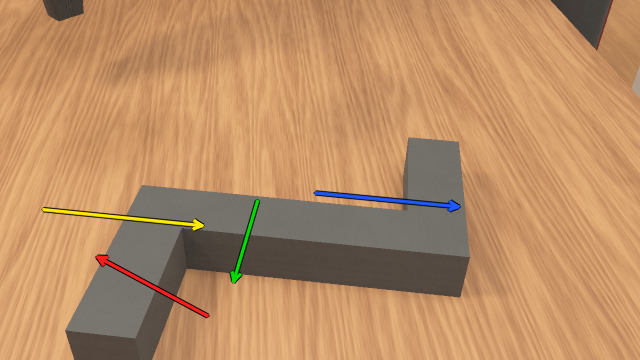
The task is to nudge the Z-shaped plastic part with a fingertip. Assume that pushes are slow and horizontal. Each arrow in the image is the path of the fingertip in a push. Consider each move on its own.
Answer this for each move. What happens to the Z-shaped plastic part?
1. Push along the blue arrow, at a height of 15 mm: It slides, and turns clockwise by about 10° (seen from above).
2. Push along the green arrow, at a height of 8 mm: It slides, and turns counterclockwise by about 25° (seen from above).
